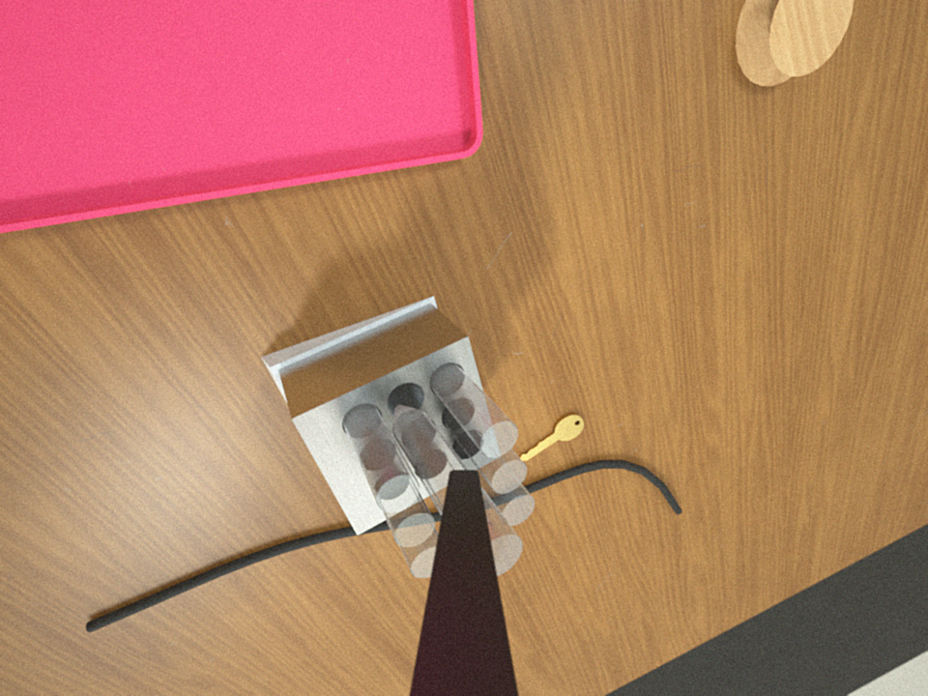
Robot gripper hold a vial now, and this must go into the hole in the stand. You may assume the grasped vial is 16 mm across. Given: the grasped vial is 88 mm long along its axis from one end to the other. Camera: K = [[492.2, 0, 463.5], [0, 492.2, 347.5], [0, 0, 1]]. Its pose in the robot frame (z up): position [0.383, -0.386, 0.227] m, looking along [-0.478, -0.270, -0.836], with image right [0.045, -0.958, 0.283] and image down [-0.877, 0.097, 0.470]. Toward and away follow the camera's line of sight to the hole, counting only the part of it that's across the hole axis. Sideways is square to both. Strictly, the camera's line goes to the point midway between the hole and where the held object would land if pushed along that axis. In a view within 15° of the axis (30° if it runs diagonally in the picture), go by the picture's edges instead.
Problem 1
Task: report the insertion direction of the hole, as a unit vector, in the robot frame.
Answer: [-0.05, 0.15, -0.99]

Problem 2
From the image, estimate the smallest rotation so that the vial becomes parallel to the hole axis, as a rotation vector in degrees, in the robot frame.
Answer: [-1, -1, 0]

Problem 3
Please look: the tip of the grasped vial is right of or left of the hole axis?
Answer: Left

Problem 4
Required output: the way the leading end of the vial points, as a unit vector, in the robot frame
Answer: [-0.06, 0.17, -0.98]

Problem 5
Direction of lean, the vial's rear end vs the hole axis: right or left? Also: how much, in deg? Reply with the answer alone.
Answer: Right, 1°

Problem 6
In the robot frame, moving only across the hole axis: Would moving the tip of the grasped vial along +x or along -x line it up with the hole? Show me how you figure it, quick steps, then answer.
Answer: Move right ≈ 4.5 mm, along [0.43, -0.89, -0.16]
Move farther from the camera ≈ -0.8 mm, along [-0.90, -0.43, -0.03]
x: 4.5 × 0.43 + -0.8 × -0.9 = 2.7 mm
Final answer: +x

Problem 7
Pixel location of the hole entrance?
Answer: [406, 400]

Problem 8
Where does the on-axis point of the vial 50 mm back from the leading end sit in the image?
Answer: [446, 478]

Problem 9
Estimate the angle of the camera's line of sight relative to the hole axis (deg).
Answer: 37°

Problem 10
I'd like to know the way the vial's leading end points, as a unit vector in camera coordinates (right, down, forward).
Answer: [-0.44, -0.39, 0.81]

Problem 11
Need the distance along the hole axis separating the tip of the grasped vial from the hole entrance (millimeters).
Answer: 1.7 mm

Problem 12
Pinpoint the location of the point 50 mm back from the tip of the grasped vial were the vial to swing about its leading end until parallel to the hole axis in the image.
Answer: [444, 480]

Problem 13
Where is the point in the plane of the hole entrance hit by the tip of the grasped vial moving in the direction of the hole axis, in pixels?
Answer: [398, 407]
